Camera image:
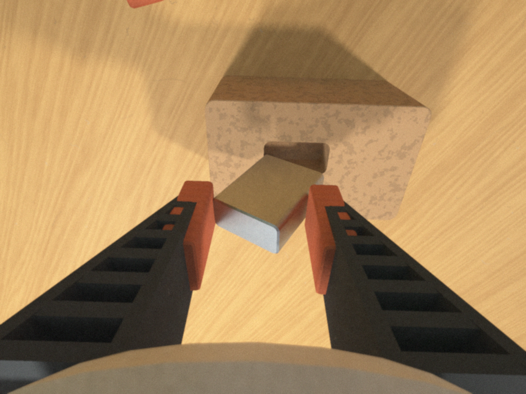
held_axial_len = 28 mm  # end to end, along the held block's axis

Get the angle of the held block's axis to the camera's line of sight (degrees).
43 degrees
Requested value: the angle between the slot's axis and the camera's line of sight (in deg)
26 degrees
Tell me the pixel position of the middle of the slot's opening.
[295, 158]
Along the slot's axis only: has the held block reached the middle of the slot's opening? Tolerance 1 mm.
no
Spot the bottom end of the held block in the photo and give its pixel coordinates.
[292, 176]
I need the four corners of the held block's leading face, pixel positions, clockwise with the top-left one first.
[265, 154], [323, 173], [319, 198], [265, 178]
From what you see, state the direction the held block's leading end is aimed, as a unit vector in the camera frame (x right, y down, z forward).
[0.55, -0.55, 0.63]
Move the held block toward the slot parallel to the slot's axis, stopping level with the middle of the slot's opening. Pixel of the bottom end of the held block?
[289, 158]
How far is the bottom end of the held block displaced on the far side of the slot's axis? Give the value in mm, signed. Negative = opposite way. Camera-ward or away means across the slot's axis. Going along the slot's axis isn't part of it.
-1
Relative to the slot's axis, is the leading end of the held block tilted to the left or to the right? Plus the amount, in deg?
right, 33 degrees
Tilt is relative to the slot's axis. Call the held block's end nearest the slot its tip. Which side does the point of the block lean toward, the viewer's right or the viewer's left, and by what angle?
The viewer's right, 33°
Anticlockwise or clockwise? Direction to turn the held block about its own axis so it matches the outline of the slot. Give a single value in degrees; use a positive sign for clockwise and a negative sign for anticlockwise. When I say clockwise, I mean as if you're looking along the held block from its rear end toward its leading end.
0
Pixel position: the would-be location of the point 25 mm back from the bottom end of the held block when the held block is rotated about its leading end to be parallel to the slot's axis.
[299, 221]
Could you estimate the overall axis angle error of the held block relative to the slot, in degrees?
33 degrees
